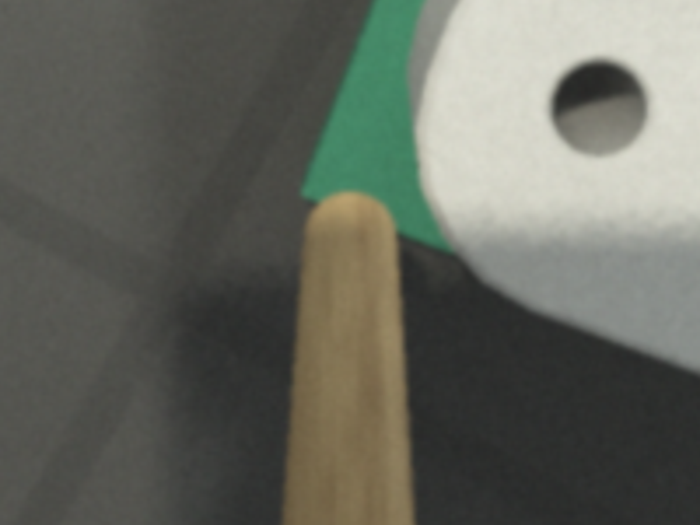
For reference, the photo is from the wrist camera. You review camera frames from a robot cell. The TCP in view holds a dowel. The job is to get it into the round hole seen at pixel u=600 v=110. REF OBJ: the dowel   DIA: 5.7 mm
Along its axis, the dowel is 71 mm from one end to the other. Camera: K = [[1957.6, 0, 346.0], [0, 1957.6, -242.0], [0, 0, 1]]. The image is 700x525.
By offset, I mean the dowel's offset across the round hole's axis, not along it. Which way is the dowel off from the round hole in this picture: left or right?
left
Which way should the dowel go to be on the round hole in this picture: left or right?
right
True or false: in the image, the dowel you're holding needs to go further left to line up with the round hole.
False
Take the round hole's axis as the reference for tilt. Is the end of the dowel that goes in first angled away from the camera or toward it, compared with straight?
toward
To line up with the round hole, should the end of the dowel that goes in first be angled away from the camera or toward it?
away
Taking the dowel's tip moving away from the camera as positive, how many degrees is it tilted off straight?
-2°
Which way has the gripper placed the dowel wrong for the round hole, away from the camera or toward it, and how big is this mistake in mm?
Away from the camera, 4 mm.
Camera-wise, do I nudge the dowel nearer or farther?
nearer
